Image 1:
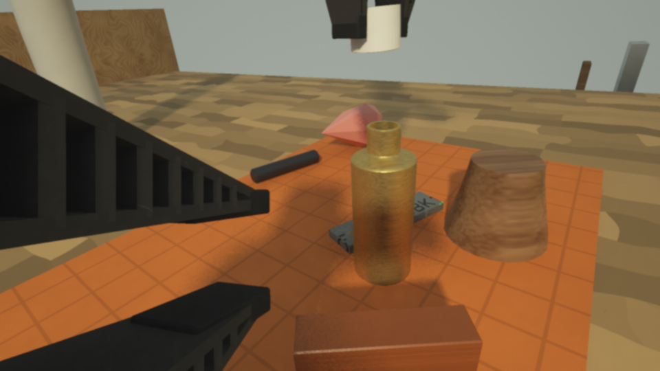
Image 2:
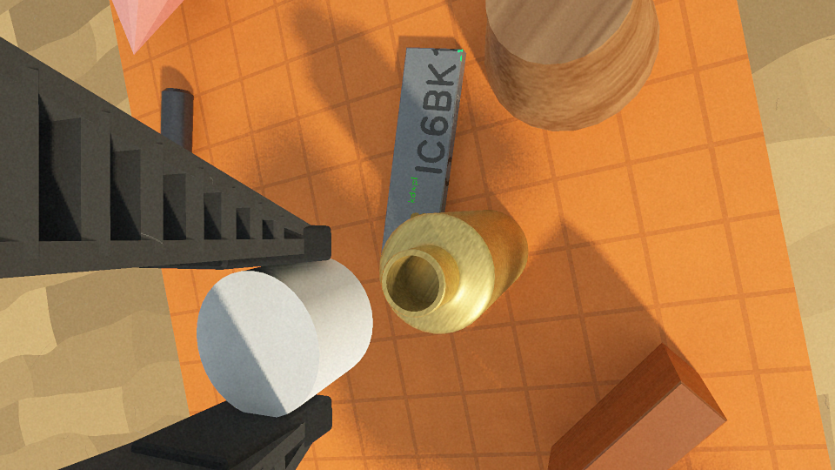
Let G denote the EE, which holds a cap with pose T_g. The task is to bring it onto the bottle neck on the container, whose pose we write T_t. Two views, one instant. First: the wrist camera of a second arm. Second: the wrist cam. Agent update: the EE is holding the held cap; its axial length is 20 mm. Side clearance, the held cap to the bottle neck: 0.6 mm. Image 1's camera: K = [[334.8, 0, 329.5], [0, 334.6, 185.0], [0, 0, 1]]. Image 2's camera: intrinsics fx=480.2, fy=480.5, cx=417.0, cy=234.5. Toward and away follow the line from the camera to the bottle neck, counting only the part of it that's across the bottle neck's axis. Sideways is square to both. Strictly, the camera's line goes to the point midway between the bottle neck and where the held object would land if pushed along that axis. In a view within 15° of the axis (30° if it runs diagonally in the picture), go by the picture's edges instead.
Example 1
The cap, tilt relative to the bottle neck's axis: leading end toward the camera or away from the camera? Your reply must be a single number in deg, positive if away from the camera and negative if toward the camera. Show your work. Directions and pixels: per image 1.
If it were straight, the cap would be seen about 85° from end-on
It's seen about 84° from end-on
Its rear end leans 85 - 84 = 1° toward the camera, so its leading end points away from the camera
So: 1
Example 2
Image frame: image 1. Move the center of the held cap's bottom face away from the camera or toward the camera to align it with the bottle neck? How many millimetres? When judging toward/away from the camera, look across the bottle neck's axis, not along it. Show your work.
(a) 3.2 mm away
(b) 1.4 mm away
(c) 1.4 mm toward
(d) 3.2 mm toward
Image 1: leading end at (375, 49), bottle neck at (383, 125)
Image 2: leading end at (318, 315), bottle neck at (412, 283)
Let g be the gap along the axis, d the offset away from image 1's camera, and s the offset to the right in image 1
s ≈ -4.8 mm
In image 1 it looks 38.9 mm out along the axis: 0.96 g + 0.29 d = 38.9
In image 2 it looks -1.8 mm across the axis (down is positive): -0.96 d - 0.27 s = -1.8
Solving: g = 39.5 mm, d = 3.2 mm
So: d
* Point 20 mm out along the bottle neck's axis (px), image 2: (382, 296)
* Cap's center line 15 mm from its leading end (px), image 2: (271, 337)
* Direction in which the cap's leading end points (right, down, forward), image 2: [0.35, -0.10, 0.93]
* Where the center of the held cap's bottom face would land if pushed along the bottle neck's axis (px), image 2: (393, 285)
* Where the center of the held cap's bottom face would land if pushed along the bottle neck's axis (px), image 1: (375, 123)
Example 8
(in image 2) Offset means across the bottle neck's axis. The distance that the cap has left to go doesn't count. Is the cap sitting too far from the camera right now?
Yes
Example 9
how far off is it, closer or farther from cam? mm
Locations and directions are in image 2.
farther, 5.5 mm
